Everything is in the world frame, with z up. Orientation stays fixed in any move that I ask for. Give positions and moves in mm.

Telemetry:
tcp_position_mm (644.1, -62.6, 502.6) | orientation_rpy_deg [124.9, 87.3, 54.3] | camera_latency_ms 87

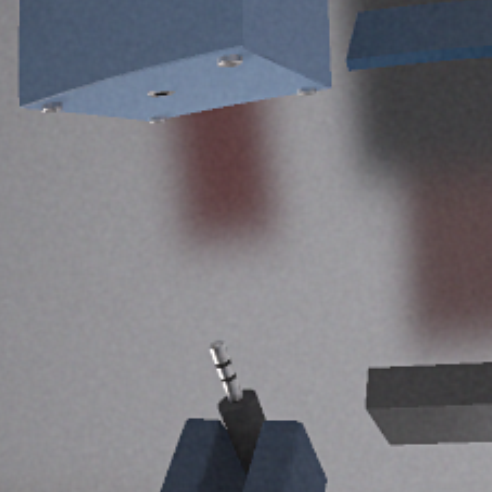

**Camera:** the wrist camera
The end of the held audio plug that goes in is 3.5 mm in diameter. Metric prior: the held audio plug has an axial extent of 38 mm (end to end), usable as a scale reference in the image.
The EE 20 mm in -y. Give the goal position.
(644.1, -82.6, 502.6)
